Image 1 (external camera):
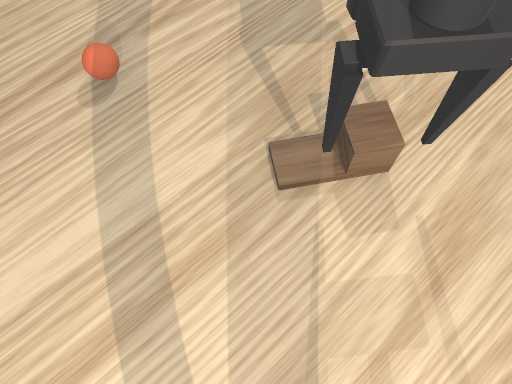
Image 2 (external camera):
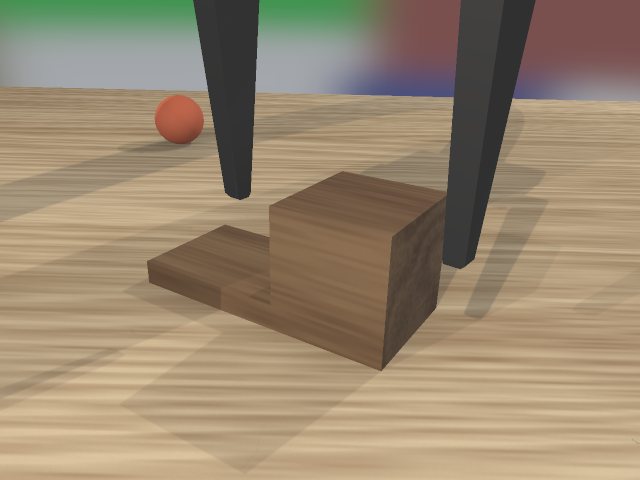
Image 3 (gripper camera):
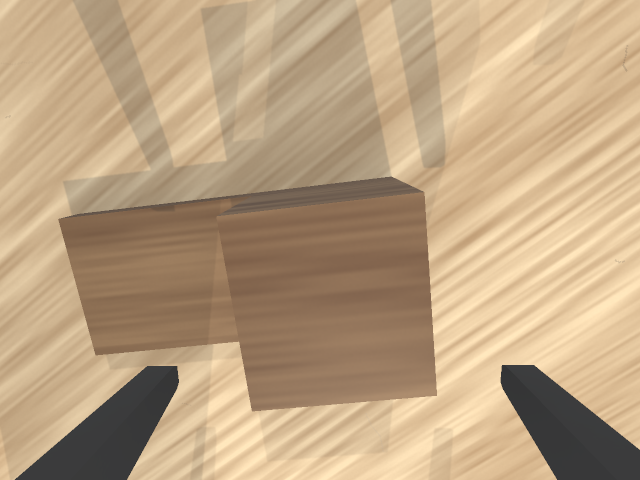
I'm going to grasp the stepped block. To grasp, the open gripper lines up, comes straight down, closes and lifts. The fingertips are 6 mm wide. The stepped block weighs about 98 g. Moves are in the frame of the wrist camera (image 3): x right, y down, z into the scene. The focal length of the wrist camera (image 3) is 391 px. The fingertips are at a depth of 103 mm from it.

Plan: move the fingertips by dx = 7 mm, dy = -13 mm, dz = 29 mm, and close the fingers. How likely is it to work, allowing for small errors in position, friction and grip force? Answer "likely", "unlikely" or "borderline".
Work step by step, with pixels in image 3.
Open fingertips: (230, 307) and (482, 305)
Their height above the table: 15 mm
Way in: clear.
The fingers overlap it by 36 mm from their tips.
Width at the pads: 49 mm
Once gripped, the pads press on it about 5° from head-on.
Weight: about 98 g
Center of mass: (291, 276), 21 mm horizontally from the middle of where it's gripped
The pads can hold that.
Answer: likely
